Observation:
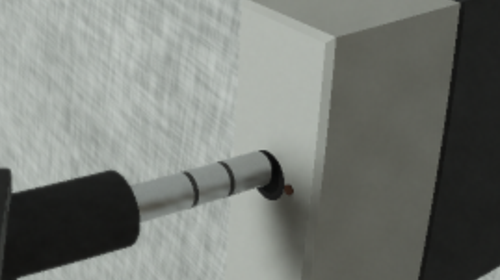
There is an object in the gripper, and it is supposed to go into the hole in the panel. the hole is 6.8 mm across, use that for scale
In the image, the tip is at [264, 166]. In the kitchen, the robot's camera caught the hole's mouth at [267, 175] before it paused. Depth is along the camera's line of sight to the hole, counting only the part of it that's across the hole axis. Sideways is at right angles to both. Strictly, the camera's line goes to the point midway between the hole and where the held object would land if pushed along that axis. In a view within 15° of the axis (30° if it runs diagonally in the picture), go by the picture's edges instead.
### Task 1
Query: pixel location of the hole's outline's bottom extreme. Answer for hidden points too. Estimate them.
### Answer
[273, 192]

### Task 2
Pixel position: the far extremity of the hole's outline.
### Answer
[256, 178]

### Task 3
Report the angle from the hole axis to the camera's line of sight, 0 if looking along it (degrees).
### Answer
54

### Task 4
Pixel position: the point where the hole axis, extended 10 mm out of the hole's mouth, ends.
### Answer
[222, 190]

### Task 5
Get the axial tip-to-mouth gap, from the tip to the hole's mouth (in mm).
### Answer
1.4

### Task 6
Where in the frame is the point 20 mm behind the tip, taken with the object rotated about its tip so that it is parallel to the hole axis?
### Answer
[169, 197]

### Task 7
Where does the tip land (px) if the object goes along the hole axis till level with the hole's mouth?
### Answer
[269, 164]

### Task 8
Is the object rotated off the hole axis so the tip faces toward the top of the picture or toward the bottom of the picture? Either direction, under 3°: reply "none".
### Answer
none

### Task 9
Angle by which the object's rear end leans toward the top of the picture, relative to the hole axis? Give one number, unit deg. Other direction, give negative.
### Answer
+1

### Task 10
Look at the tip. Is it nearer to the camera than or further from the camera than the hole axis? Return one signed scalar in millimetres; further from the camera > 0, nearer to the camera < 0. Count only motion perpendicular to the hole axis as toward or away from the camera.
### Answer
-1.8

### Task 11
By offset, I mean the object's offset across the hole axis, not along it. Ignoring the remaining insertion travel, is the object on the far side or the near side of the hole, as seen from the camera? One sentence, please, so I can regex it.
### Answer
It is on the near side.

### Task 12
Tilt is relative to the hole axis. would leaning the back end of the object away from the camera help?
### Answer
yes

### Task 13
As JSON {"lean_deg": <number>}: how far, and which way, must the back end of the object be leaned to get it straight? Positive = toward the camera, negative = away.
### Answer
{"lean_deg": -2}
